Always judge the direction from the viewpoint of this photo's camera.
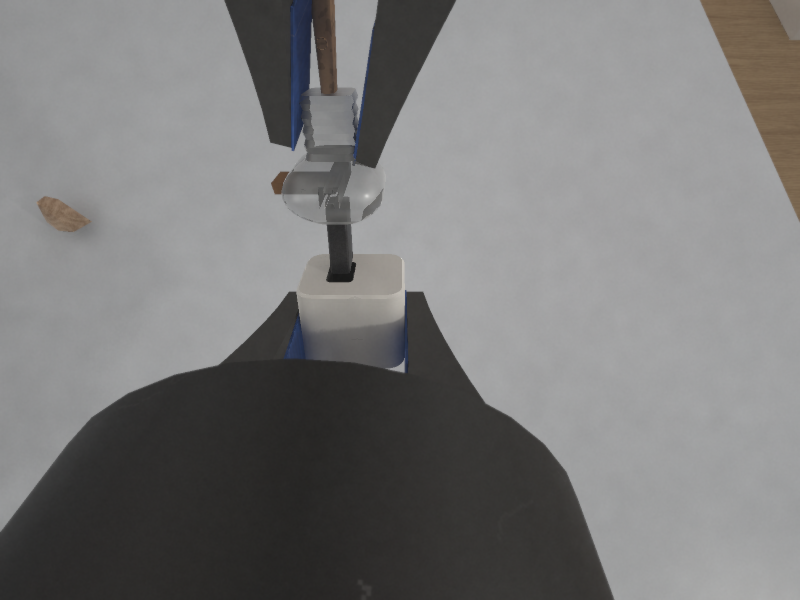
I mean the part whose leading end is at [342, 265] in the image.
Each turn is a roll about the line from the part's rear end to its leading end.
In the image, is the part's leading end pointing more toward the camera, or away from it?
Away
